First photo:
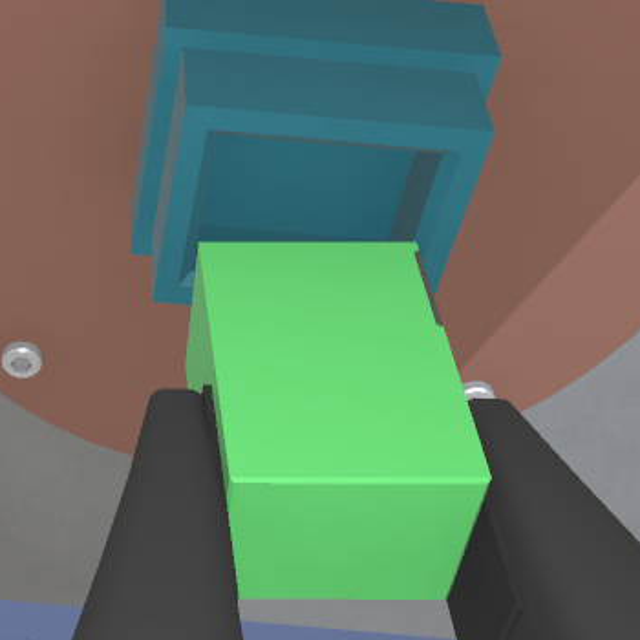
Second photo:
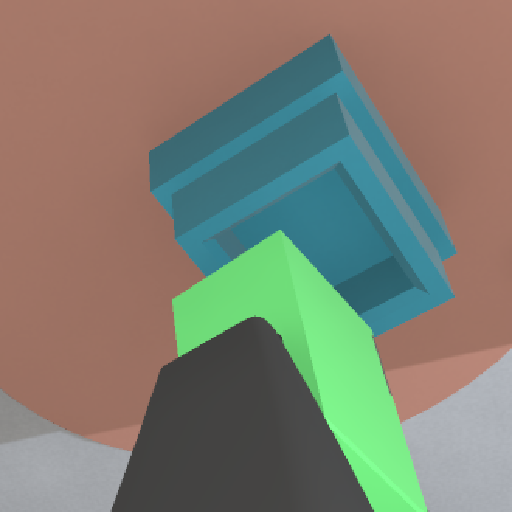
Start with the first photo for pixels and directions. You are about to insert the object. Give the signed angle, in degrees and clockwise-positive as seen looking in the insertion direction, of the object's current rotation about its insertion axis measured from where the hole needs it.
-4°
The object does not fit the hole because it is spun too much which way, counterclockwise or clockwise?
counterclockwise
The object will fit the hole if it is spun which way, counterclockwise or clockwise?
clockwise
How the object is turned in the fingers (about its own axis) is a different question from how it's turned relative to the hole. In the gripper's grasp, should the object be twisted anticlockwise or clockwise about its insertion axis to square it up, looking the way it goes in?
Clockwise
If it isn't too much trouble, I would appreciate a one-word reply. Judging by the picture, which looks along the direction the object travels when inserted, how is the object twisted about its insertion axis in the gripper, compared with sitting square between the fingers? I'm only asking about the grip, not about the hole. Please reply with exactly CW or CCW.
CCW
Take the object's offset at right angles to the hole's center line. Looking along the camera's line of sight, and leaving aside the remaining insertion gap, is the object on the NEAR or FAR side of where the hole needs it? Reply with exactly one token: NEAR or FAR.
FAR
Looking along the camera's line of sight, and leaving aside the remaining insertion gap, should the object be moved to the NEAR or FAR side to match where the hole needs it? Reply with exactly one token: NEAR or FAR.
NEAR
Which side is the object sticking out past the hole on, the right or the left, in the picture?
left
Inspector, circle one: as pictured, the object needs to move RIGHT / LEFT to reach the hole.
Right
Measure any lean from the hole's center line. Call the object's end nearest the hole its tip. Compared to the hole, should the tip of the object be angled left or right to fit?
Right.
